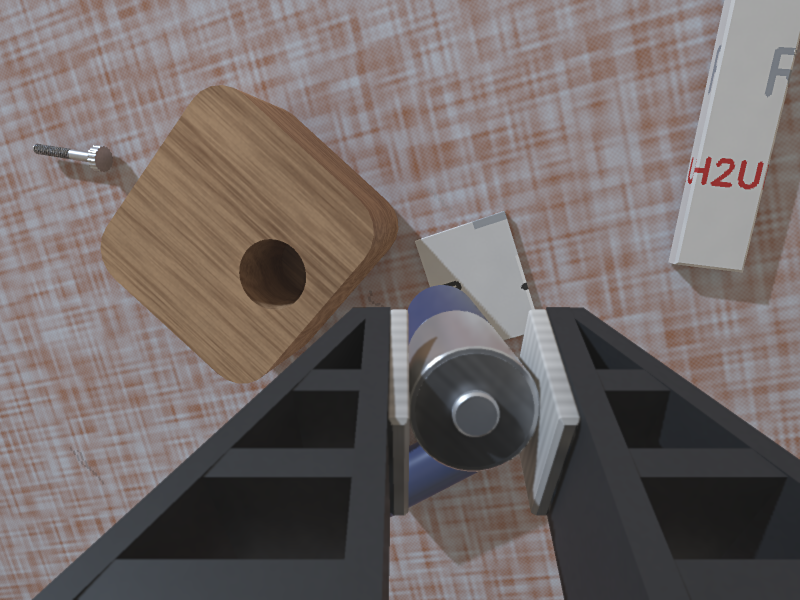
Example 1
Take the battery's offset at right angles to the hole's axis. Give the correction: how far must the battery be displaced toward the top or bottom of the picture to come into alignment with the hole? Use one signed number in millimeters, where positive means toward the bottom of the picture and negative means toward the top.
-7.1 mm
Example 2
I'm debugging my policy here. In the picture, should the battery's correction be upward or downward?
Upward
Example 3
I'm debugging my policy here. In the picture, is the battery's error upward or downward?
Downward
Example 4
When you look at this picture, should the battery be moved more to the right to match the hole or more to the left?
left
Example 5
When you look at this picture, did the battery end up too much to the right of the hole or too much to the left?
right
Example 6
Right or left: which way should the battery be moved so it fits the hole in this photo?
left
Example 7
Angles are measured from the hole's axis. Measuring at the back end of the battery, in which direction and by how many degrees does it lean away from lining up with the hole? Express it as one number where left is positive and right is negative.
-10°
